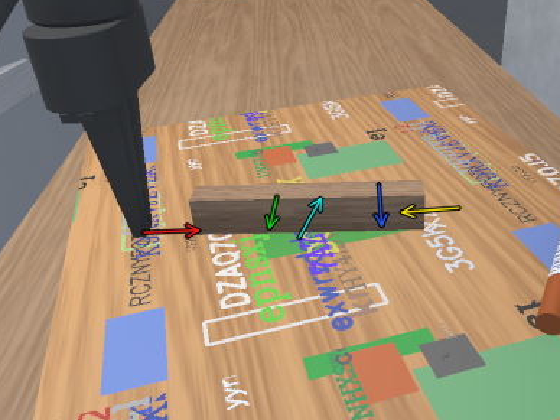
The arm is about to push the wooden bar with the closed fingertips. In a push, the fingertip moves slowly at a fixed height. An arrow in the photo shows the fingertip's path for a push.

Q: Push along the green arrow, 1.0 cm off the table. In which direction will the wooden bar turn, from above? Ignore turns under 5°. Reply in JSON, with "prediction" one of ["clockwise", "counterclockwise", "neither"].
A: {"prediction": "counterclockwise"}
